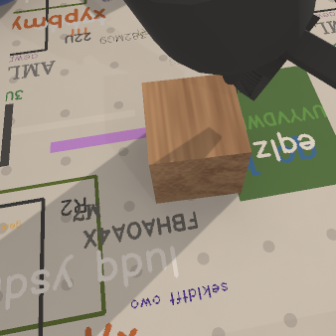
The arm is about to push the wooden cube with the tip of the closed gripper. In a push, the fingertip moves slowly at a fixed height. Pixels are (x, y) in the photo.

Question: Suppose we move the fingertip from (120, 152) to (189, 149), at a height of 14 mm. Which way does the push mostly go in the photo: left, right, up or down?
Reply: right

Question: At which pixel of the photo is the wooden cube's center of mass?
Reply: (193, 139)

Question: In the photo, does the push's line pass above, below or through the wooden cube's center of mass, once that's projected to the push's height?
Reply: Through it

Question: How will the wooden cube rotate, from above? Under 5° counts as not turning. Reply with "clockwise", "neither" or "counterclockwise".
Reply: neither
